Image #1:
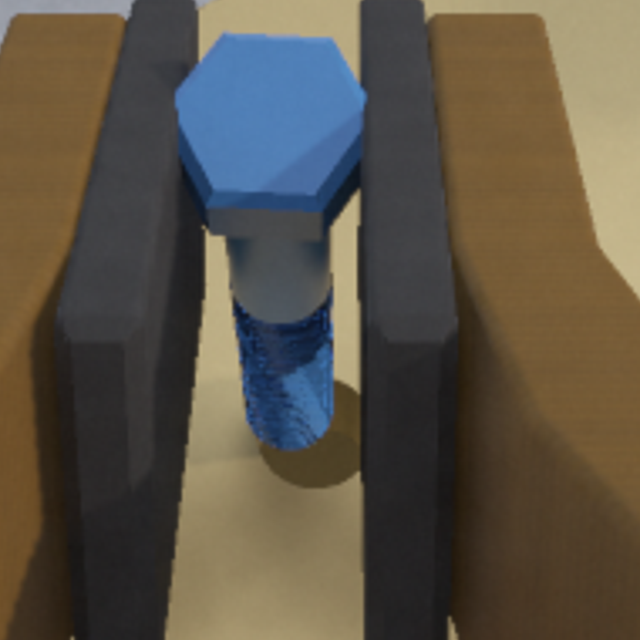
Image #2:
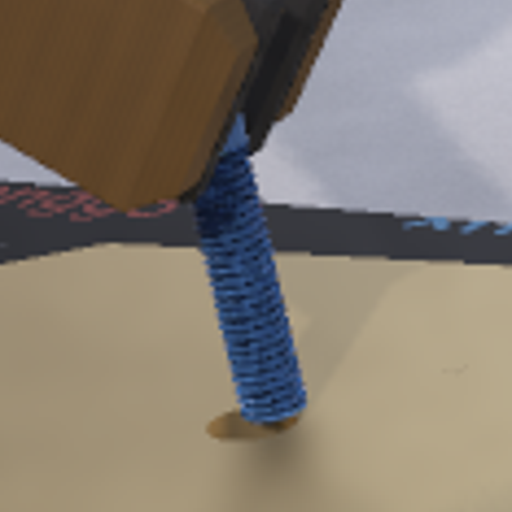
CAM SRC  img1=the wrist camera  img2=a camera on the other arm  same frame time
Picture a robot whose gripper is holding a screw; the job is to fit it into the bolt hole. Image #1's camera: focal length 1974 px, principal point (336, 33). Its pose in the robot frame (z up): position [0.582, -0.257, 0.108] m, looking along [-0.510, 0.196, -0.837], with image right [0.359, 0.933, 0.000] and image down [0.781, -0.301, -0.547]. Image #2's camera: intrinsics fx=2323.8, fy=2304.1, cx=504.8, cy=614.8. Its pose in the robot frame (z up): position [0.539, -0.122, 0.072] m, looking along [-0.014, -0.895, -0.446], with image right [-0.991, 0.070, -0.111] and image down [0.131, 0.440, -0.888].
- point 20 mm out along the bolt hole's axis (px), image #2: (192, 76)
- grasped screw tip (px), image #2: (274, 410)
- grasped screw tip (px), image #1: (289, 409)
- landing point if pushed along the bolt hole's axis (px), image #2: (275, 415)
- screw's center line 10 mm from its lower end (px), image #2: (235, 244)
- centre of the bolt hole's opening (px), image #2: (252, 423)
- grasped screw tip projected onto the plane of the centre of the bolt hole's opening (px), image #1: (289, 411)
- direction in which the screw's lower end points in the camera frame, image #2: [0.18, 0.89, 0.42]
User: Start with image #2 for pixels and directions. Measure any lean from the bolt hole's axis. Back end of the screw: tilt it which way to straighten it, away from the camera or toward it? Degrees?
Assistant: Toward the camera, 2°
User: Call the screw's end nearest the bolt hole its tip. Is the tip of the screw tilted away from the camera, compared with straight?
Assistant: No
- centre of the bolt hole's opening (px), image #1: (315, 431)
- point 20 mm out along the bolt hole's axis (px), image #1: (310, 221)
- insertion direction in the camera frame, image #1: [0.00, 0.55, 0.84]
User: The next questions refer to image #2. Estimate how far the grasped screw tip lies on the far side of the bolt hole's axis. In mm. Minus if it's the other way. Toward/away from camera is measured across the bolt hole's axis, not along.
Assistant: 1
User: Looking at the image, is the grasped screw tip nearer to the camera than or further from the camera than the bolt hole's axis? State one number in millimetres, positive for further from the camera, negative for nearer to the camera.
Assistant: 1
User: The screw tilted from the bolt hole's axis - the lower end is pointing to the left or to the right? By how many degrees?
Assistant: right, 4 degrees
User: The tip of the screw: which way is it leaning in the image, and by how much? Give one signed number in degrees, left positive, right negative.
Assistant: -4°
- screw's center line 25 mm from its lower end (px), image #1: (273, 169)
